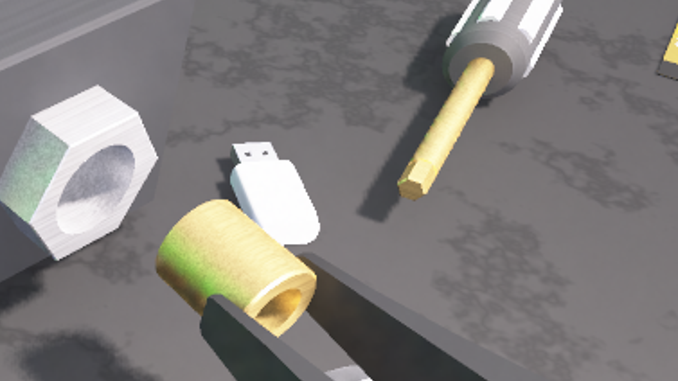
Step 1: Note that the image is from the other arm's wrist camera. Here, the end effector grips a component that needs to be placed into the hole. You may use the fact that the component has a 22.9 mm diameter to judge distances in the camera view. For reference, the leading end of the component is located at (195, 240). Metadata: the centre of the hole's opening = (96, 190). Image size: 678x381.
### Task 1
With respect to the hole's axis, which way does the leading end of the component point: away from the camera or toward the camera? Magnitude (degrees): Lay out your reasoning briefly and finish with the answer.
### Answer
If it were straight, the component would be seen about 65° from end-on
It's seen about 61° from end-on
Its tail end leans 65 - 61 = 4° toward the camera, so its leading end points away from the camera
Answer: 4 deg away
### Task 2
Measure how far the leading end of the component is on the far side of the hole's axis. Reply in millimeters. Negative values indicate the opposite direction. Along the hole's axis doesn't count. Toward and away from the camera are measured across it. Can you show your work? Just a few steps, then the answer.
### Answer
Leading end at (195, 240), hole at (96, 190)
Gap along the axis ≈ 26.9 mm
Pushed straight in, it lands at (115, 180)
Its miss has a component of 8.7 px away from the camera
Scale that way ≈ 2.13 px/mm
Offset = 8.7 / 2.13 = 4.1 mm
Answer: 4.1
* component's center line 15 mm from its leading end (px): (240, 280)
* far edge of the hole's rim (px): (117, 205)
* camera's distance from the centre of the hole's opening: 25.2 cm
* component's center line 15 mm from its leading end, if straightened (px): (245, 277)
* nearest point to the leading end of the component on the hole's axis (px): (176, 252)
